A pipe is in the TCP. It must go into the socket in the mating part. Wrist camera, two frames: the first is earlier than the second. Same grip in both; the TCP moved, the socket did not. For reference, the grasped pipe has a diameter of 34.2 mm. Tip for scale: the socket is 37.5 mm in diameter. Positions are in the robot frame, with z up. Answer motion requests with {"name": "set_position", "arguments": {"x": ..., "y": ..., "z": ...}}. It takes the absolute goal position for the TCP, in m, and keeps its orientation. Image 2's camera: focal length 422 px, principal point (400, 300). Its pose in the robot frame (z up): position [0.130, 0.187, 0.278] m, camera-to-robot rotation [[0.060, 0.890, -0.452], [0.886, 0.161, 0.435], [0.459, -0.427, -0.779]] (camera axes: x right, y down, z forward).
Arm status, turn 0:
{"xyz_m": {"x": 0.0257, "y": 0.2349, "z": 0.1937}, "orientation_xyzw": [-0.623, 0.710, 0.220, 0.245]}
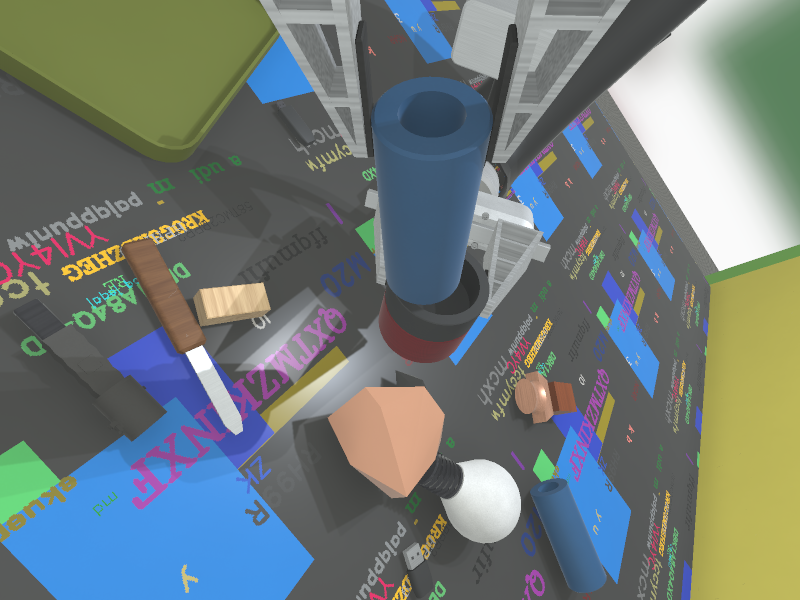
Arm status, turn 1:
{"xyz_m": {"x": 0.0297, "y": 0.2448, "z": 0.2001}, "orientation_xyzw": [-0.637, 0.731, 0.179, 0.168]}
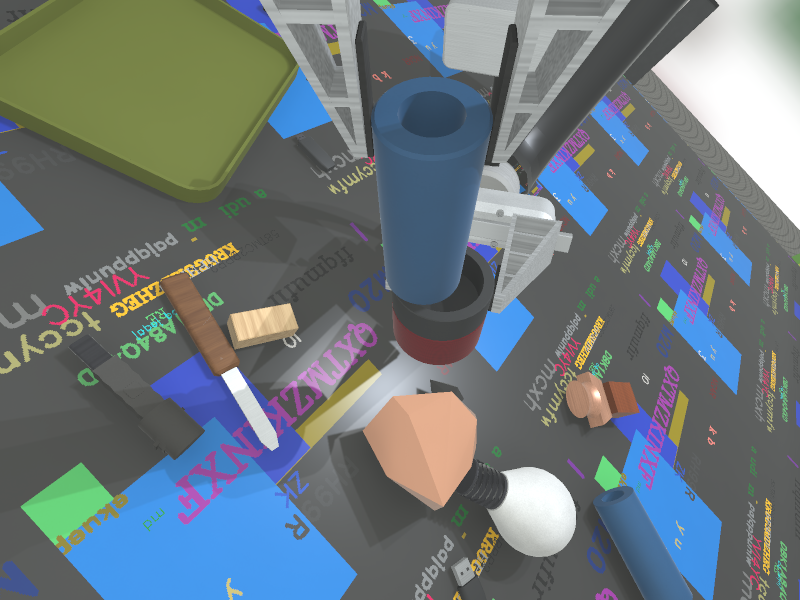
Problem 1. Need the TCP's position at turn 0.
{"x": 0.0257, "y": 0.2349, "z": 0.1937}
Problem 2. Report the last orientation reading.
[-0.637, 0.731, 0.179, 0.168]
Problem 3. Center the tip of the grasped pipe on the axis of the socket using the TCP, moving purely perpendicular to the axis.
{"name": "set_position", "arguments": {"x": 0.0315, "y": 0.2527, "z": 0.2044}}
